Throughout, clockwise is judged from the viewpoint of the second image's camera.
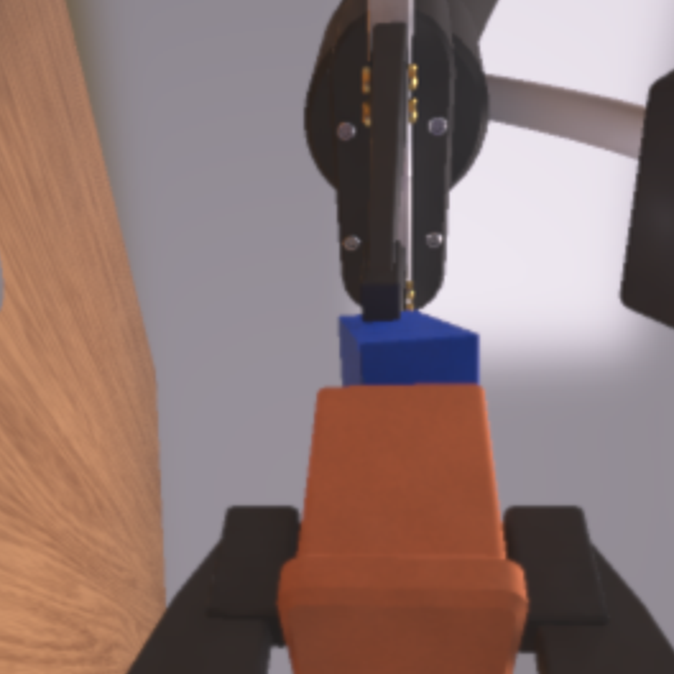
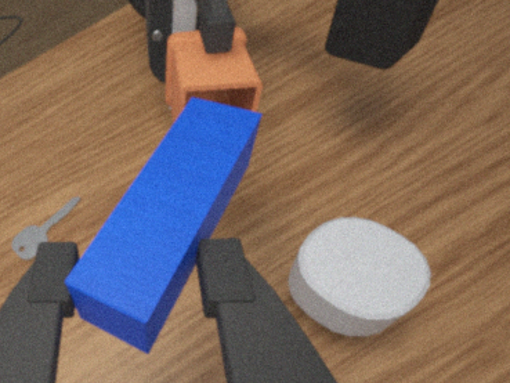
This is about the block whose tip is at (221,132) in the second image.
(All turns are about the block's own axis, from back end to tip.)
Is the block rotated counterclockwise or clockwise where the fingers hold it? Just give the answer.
Counterclockwise
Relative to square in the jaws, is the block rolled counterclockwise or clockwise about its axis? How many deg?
Counterclockwise, 2°
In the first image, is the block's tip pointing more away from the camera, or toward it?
Toward
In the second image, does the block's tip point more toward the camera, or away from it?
Away
